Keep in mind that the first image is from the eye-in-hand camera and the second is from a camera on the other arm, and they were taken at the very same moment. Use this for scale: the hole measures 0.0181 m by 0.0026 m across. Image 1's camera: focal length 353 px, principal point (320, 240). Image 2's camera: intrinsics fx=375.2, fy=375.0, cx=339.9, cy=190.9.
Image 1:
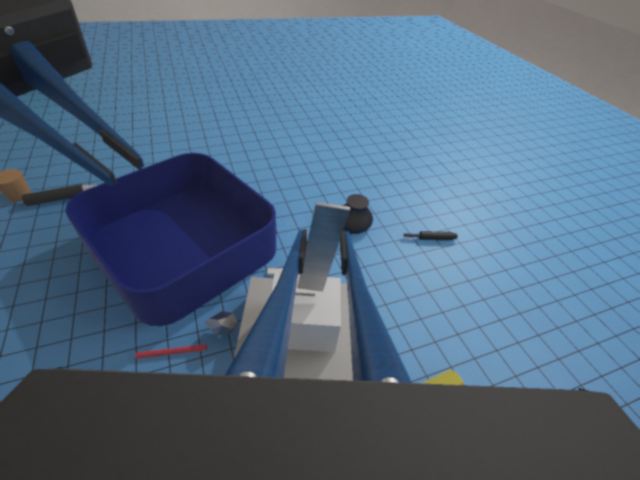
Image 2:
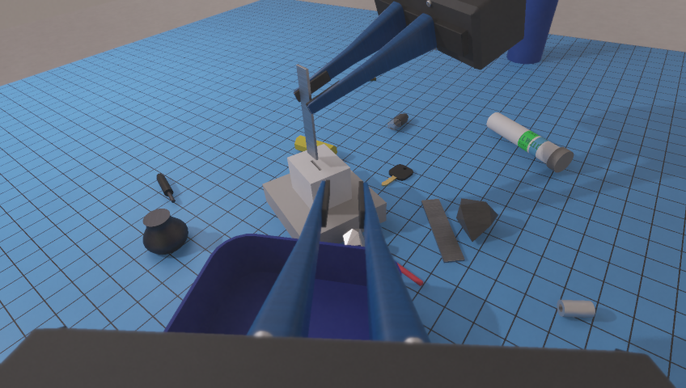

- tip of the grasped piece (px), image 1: (310, 289)
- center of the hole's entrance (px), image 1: (302, 294)
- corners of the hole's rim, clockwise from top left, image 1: (289, 291), (315, 293), (315, 296), (288, 294)
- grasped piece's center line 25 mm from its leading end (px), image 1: (315, 267)
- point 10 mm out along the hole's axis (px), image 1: (302, 285)
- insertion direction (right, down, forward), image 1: [-0.07, 0.69, 0.72]
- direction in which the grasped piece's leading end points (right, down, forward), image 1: [-0.17, 0.64, 0.75]
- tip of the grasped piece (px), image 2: (312, 156)
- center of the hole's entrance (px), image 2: (316, 165)
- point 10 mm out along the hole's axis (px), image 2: (314, 156)
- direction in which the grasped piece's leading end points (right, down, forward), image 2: [0.06, 0.83, 0.55]
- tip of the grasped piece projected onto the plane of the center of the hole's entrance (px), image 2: (313, 162)
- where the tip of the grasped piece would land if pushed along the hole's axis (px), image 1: (309, 294)

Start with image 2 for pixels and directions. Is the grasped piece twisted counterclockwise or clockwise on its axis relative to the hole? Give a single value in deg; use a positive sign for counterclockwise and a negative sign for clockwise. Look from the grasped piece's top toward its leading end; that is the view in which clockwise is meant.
-0.2

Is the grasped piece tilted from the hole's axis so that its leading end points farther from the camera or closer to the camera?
closer

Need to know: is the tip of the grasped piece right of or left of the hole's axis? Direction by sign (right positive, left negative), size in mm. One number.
-2

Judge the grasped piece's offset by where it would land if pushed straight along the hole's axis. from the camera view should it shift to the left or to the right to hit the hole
to the right

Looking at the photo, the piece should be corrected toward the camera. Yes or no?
Yes

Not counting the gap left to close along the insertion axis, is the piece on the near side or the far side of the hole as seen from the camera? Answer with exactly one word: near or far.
far

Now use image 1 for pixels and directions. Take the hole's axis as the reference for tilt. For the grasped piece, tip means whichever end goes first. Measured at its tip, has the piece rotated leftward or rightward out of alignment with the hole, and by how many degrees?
Leftward, 5.7°

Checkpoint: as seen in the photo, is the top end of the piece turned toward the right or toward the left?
right

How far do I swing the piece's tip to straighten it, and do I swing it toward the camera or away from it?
3.1°, toward the camera
